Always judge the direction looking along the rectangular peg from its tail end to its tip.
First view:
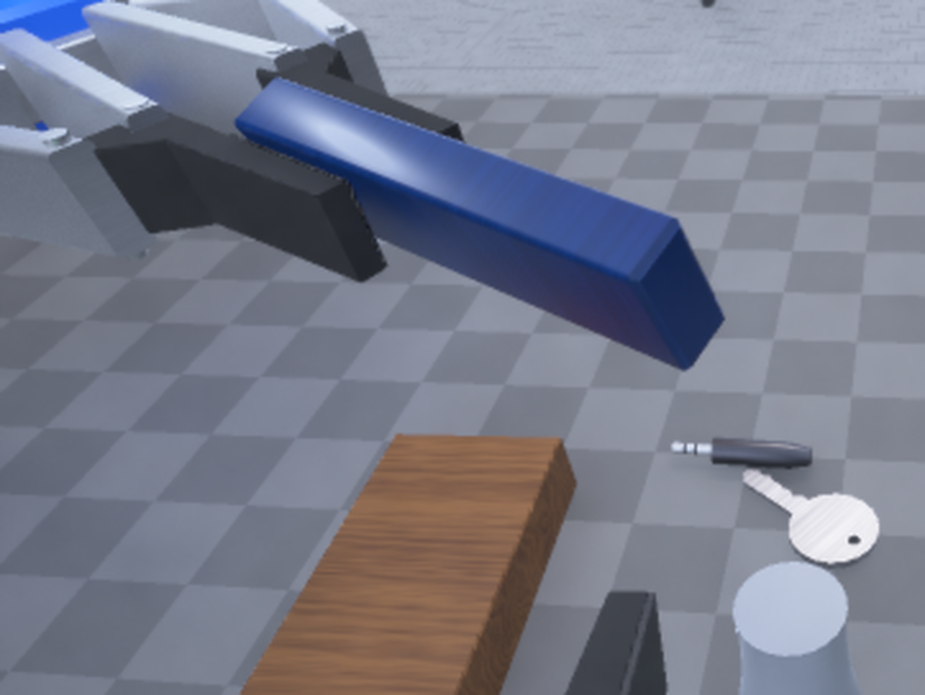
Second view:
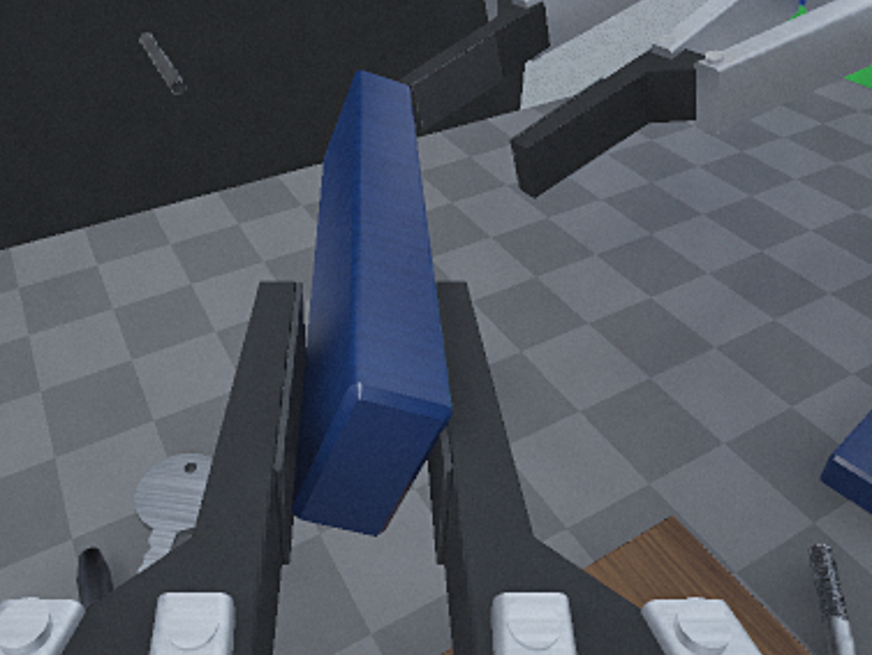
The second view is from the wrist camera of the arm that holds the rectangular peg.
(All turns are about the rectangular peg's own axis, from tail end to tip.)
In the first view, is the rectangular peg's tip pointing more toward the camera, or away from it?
Toward
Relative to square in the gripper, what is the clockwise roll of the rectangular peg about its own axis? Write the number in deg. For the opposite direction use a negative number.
19.5
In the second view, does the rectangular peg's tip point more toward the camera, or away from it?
Away
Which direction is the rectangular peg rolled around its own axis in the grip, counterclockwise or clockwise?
Clockwise
